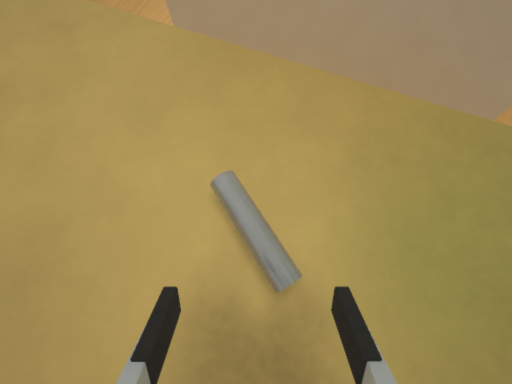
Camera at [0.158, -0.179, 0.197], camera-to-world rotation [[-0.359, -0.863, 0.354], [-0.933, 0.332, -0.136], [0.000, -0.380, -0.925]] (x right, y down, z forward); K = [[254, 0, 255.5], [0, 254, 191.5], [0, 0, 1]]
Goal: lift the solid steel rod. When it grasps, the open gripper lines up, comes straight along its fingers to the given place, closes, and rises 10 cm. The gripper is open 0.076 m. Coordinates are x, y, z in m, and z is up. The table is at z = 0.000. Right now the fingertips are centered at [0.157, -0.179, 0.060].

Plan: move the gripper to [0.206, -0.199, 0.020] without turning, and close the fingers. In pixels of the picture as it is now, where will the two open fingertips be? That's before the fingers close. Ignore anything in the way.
[204, 218] and [310, 217]

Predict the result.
It slips out of the fingers as they lift.
